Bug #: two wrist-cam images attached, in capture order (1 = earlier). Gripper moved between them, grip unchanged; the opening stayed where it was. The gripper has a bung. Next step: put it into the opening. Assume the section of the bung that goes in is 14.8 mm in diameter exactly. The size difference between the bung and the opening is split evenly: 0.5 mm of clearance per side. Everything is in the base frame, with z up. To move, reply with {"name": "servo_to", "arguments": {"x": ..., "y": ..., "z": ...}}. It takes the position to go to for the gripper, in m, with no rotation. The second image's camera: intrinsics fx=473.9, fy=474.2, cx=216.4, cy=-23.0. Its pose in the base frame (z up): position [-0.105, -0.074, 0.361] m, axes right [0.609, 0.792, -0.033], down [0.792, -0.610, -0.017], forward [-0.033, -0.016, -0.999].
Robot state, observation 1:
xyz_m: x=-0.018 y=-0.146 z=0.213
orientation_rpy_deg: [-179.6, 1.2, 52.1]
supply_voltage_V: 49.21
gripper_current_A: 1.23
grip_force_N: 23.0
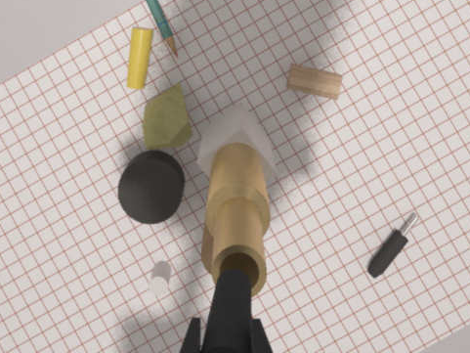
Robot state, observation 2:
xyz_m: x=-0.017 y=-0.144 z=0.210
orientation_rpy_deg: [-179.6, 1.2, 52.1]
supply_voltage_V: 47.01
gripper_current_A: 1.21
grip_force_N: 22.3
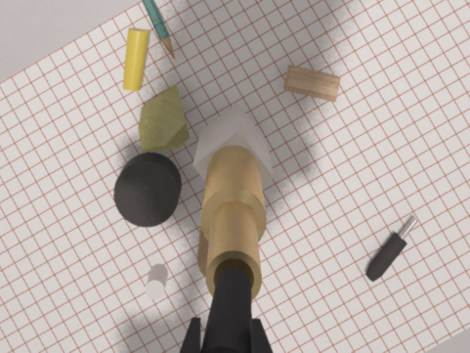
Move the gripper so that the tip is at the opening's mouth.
{"name": "servo_to", "arguments": {"x": -0.016, "y": -0.145, "z": 0.203}}
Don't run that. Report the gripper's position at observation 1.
x=-0.018 y=-0.146 z=0.213
